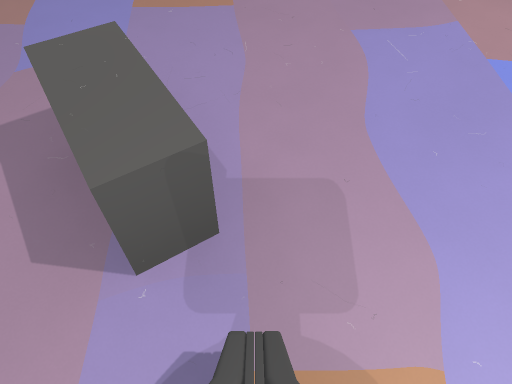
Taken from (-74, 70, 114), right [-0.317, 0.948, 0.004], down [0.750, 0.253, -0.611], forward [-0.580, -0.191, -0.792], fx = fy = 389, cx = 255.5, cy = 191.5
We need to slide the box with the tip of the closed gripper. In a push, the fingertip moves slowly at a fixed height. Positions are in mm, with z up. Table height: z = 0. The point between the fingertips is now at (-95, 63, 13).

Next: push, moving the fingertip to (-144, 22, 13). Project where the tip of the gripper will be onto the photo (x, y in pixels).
(183, 182)

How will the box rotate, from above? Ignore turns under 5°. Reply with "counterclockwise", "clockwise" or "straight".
counterclockwise
